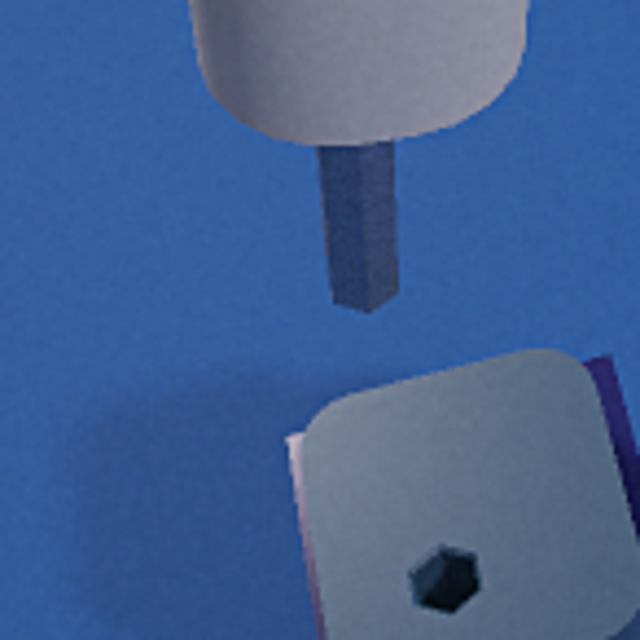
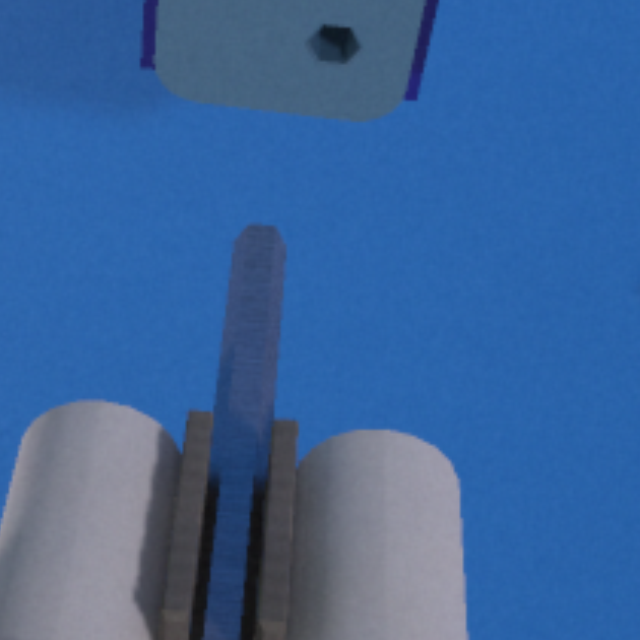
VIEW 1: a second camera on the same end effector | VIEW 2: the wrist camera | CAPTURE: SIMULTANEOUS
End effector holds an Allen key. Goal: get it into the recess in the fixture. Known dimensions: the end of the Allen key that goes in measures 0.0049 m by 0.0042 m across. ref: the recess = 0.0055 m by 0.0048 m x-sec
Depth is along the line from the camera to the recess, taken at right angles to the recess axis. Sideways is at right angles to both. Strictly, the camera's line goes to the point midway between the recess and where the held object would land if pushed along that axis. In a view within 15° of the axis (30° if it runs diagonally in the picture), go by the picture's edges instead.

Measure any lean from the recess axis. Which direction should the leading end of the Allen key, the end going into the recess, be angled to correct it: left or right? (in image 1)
right

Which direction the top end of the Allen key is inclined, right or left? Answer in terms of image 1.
It is inclined to the right.

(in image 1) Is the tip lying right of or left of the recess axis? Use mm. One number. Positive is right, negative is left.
2.6

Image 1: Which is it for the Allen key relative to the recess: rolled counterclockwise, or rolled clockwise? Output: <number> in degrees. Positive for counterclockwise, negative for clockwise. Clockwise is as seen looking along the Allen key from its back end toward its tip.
2

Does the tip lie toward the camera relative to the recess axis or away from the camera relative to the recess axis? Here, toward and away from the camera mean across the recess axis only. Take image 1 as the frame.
away

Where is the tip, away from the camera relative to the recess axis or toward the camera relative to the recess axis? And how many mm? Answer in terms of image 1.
4.9 mm away
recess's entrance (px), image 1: [445, 579]
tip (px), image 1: [363, 285]
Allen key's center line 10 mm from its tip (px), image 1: [356, 183]
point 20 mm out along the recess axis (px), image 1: [388, 451]
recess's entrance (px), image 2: [334, 46]
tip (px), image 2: [260, 242]
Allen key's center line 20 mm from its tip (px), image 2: [246, 379]
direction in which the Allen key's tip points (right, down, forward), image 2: [0.11, -0.62, 0.78]
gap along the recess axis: 31.5 mm
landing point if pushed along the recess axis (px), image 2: [286, 27]
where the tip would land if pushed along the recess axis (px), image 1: [454, 515]
